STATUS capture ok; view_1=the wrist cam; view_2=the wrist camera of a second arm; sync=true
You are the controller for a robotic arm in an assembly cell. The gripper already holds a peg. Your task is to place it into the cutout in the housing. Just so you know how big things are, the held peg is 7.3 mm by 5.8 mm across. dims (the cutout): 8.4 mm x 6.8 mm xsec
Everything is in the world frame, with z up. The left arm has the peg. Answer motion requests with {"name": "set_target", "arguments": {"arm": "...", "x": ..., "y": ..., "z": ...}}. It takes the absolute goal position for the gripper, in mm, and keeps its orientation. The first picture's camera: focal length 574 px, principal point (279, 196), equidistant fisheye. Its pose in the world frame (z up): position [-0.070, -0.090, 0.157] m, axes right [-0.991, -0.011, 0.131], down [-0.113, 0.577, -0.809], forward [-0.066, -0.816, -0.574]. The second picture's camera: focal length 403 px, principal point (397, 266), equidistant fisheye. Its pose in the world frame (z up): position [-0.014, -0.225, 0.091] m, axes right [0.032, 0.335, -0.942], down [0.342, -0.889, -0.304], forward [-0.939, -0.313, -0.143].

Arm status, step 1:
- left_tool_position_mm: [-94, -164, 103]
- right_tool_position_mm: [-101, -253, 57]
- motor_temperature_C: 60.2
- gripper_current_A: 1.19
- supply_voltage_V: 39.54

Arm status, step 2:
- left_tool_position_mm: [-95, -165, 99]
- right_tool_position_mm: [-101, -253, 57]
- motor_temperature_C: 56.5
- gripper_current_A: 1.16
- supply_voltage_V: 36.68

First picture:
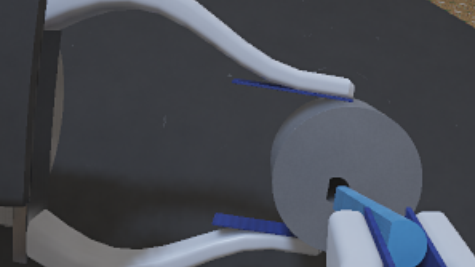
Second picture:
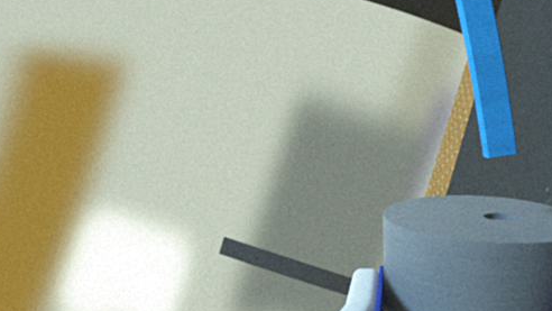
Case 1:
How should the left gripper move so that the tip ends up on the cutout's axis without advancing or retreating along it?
{"name": "set_target", "arguments": {"arm": "left", "x": -95, "y": -165, "z": 98}}
